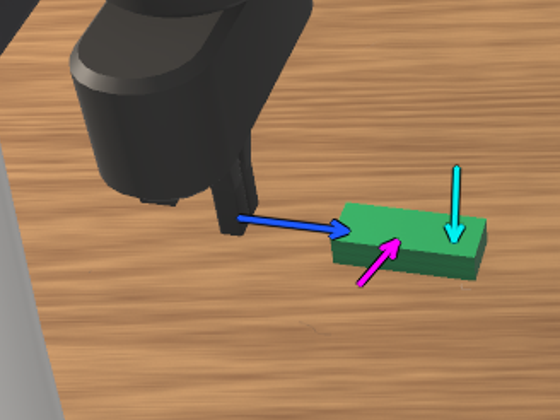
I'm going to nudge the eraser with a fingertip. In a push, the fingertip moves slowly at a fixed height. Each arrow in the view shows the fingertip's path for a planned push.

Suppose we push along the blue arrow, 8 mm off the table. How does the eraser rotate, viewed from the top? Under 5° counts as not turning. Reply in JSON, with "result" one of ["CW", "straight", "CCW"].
{"result": "straight"}
